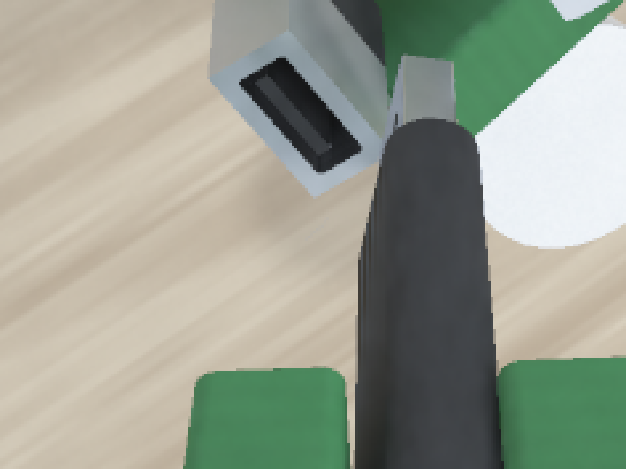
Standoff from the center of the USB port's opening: 0.4 mm
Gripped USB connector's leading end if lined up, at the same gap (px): (301, 119)
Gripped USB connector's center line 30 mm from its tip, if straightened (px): (442, 369)
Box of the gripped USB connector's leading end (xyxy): [376, 52, 453, 168]
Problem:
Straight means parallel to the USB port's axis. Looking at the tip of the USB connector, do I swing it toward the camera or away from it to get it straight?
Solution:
Away
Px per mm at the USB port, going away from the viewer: 9.4
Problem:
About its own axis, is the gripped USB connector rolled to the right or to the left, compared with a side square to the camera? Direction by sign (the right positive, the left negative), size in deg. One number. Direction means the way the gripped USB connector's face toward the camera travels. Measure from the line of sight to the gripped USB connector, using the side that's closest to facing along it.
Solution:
12
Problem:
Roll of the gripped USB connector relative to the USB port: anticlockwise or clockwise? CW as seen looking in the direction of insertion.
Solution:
Clockwise
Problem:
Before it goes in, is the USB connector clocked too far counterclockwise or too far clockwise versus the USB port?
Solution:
clockwise
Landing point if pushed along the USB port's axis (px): (414, 109)
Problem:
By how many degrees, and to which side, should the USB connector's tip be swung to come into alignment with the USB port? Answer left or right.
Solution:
3 degrees, left
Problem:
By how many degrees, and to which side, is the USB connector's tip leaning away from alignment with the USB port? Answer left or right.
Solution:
3 degrees, right
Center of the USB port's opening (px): (301, 116)
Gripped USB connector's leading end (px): (414, 111)
